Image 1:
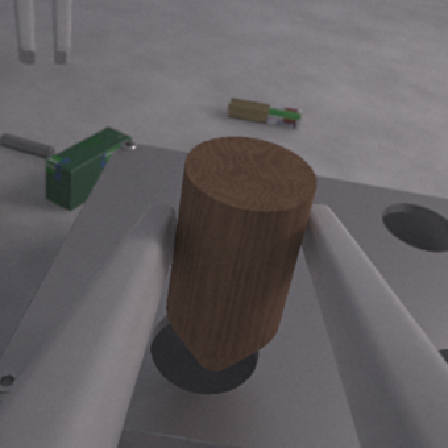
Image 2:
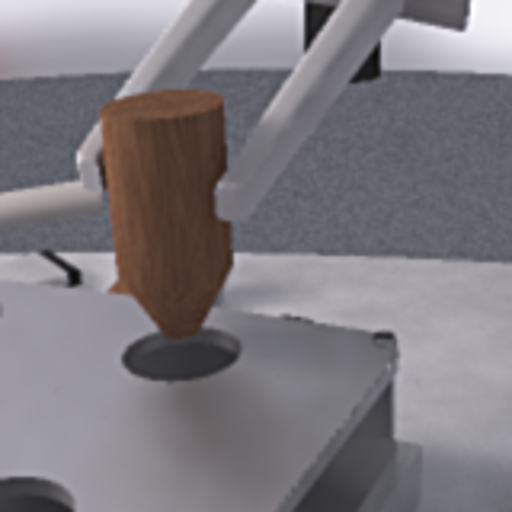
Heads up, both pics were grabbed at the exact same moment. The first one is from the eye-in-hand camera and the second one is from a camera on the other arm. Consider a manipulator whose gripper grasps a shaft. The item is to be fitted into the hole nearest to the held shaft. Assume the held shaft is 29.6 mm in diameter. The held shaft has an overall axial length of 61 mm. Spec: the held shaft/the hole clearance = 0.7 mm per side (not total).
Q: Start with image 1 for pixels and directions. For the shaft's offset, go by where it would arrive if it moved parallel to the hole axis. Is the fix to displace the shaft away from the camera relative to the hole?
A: Yes
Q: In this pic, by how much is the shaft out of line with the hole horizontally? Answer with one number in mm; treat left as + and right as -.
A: -3 mm
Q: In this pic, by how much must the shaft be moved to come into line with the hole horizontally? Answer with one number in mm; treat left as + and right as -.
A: +3 mm
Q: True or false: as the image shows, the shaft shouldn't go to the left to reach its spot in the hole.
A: False
